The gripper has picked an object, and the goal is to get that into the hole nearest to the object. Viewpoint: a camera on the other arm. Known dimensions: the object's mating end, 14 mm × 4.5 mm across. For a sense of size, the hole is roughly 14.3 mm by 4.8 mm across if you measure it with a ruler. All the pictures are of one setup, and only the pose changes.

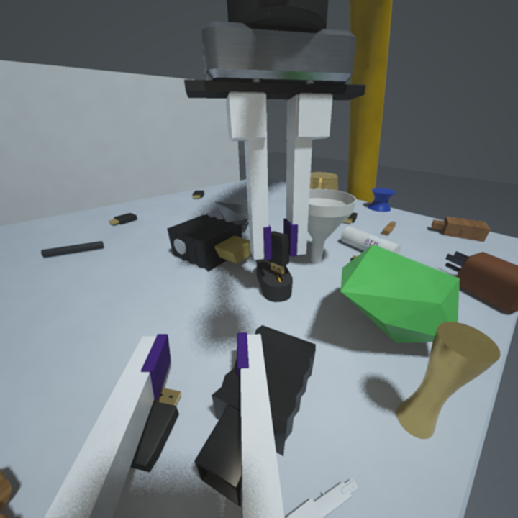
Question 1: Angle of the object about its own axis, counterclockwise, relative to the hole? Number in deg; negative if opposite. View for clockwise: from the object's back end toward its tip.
32

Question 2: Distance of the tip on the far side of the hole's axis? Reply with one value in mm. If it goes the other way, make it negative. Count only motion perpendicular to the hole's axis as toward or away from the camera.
4.2
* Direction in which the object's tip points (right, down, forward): [0.02, 0.90, 0.44]
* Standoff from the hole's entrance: 3.7 mm

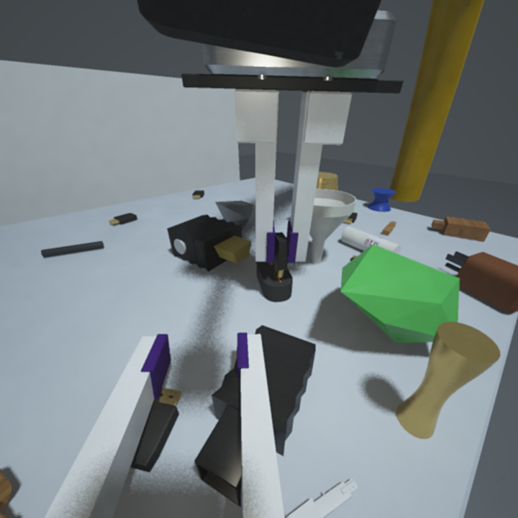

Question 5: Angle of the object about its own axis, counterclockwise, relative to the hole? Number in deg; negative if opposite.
0

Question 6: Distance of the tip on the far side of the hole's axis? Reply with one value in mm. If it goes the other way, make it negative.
-0.1
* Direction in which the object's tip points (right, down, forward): [-0.01, 0.85, 0.53]
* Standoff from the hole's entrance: 4.7 mm

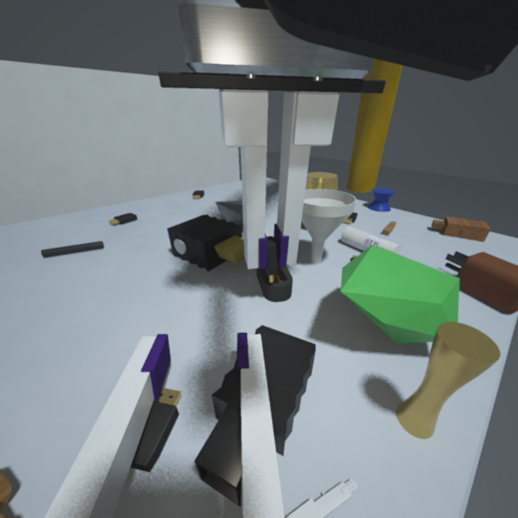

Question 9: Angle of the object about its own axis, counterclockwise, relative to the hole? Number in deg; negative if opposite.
-6

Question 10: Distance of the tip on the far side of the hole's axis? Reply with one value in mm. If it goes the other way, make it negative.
-6.9
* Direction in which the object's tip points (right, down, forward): [0.05, 0.84, 0.54]
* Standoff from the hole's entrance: 4.2 mm

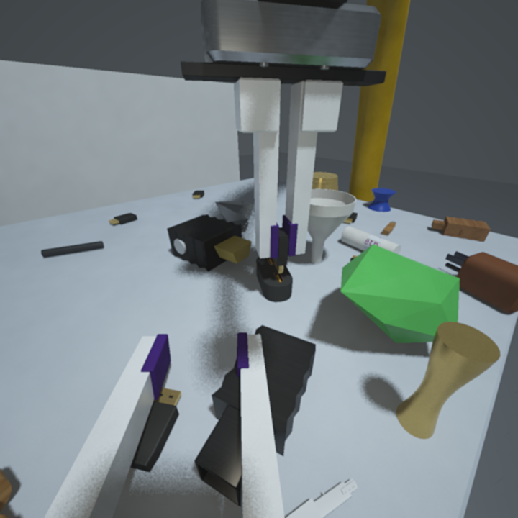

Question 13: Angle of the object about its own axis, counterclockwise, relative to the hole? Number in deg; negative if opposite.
0

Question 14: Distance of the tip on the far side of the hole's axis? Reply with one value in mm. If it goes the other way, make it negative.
0.0
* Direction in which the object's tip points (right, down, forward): [0.00, 0.85, 0.53]
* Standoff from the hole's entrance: 9.1 mm

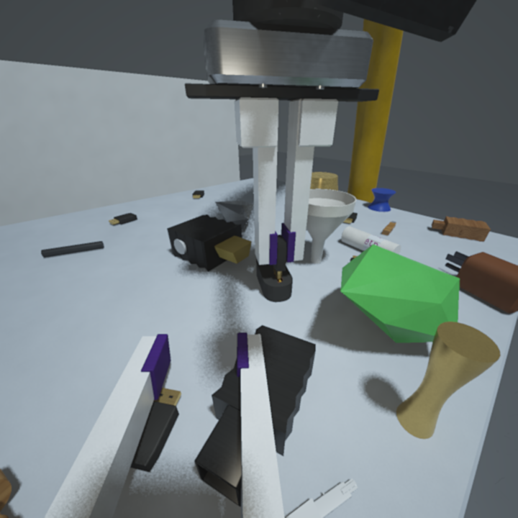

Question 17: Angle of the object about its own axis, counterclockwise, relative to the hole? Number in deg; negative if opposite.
0

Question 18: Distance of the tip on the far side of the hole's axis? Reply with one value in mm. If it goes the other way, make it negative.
2.4
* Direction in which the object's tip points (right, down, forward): [-0.01, 0.89, 0.46]
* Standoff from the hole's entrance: 0.6 mm

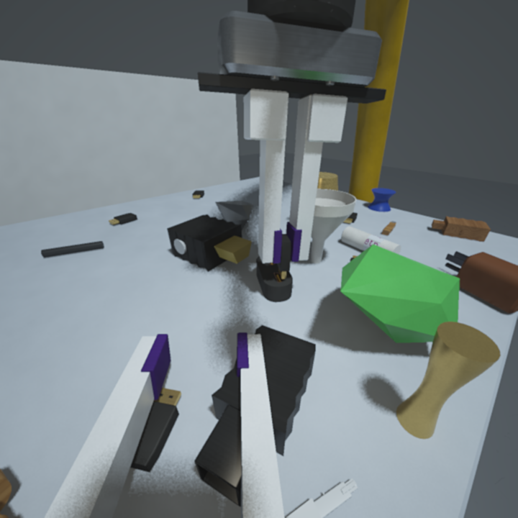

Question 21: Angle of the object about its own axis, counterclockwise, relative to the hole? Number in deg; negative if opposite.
-4

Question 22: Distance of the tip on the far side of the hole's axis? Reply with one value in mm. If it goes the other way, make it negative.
-0.3
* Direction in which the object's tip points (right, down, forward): [0.00, 0.87, 0.50]
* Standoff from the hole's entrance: 3.2 mm

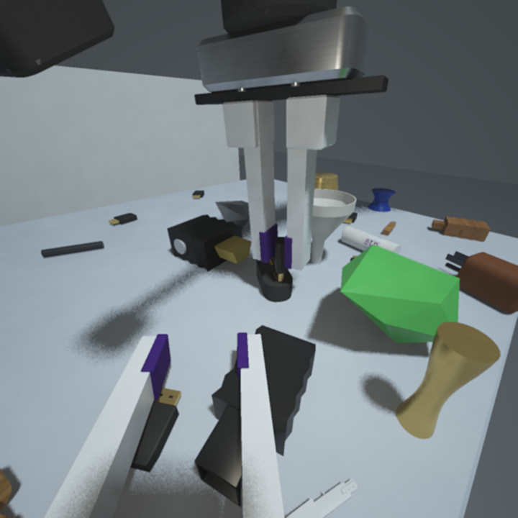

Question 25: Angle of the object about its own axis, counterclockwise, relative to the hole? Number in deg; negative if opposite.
-10

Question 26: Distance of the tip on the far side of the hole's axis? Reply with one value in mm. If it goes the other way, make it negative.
-1.0
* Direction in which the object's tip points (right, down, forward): [0.01, 0.88, 0.47]
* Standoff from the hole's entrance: 0.6 mm
